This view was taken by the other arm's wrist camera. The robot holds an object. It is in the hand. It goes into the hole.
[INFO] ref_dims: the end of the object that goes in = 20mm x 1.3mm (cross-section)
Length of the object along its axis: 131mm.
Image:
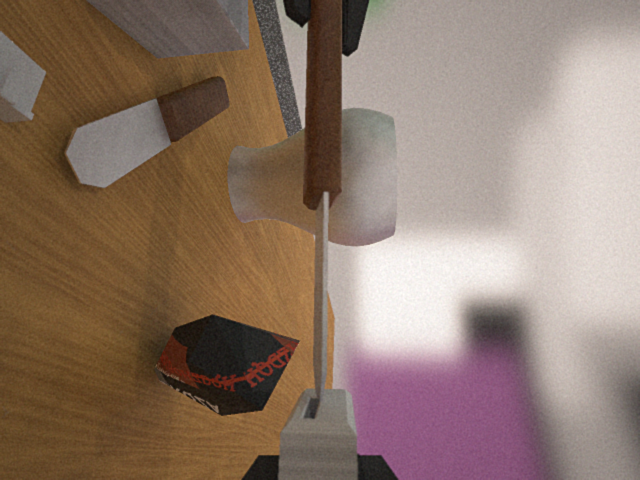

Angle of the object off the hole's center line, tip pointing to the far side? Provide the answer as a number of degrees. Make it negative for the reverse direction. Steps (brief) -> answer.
If it were straight, the object would be seen about 78° from end-on
It's seen about 78° from end-on
Its back end leans 78 - 78 = 0°
Answer: 0
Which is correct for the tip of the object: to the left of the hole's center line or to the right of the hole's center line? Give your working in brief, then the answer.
Tip at (318, 397), hole at (312, 405)
Gap along the axis ≈ 0.6 mm
Pushed straight in, it lands at (318, 400)
Its miss has a component of 6.5 px right
Scale that way ≈ 3.73 px/mm
Offset = 6.5 / 3.73 = 1.7 mm
Answer: Right
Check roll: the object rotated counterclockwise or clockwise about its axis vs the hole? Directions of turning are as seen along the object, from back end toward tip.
Counterclockwise
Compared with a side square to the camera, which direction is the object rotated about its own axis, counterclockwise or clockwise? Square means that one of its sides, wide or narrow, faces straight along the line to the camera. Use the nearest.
Counterclockwise
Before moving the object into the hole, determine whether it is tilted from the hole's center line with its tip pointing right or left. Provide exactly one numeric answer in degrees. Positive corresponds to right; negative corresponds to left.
0
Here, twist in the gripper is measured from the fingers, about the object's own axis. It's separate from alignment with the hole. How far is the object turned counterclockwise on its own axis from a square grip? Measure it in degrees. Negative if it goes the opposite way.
-32
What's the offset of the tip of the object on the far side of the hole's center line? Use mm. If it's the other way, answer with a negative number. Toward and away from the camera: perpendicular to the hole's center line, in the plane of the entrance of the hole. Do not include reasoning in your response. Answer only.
+6.3
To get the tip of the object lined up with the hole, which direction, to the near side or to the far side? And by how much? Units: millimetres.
Near side, 6.3 mm
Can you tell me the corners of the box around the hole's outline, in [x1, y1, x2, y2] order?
[302, 396, 320, 418]
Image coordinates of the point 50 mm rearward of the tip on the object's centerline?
(321, 224)
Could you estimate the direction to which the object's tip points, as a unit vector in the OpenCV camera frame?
[-0.01, 0.98, -0.22]
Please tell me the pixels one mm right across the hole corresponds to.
3.9
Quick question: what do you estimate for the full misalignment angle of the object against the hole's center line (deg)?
0 degrees
